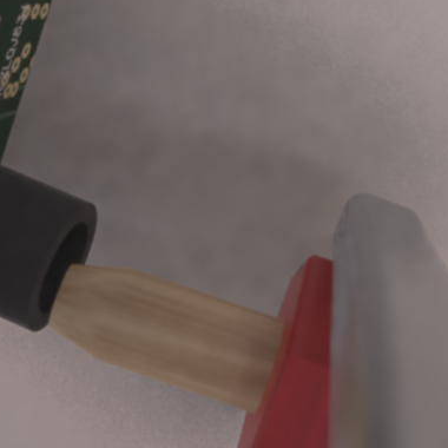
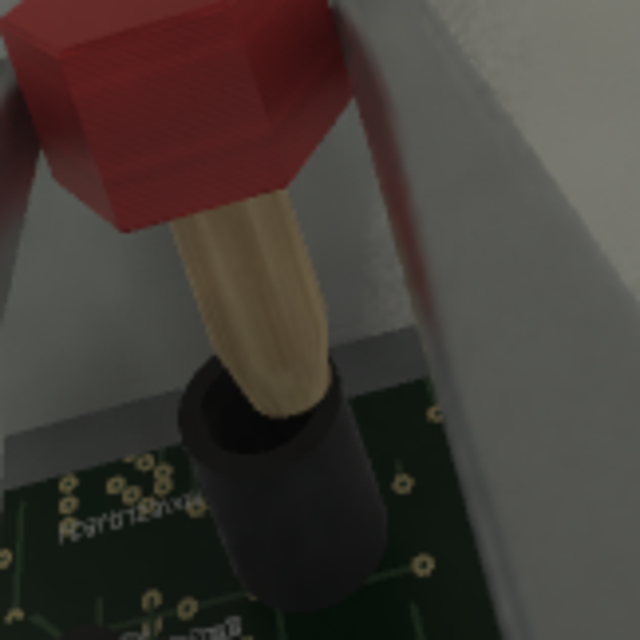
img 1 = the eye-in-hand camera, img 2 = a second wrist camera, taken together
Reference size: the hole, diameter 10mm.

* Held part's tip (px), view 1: (61,295)
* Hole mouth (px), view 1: (64,267)
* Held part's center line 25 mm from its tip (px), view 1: (293,374)
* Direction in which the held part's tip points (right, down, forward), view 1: [-0.95, -0.33, -0.02]
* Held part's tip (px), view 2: (290,387)
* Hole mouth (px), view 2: (258,401)
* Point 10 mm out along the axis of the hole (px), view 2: (224,307)
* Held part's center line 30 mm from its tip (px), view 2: (175,53)
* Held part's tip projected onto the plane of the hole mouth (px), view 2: (292,394)
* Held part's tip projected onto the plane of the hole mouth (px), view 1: (54,292)

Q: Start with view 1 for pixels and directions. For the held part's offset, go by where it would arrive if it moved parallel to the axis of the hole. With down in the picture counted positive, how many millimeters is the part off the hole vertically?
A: 2.7 mm

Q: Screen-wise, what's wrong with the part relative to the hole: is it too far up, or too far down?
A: It's too far down on the screen.

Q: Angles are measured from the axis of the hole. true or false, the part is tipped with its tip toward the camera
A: true

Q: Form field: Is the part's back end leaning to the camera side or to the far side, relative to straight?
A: The back end leans 8.8° to the far side.

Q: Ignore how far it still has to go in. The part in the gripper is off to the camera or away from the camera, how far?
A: Away from the camera, 1.0 mm.

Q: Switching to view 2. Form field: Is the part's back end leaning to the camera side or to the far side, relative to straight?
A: The back end leans 10.0° to the far side.

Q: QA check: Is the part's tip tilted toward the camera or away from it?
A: The tip is tilted 10.0° toward the camera.
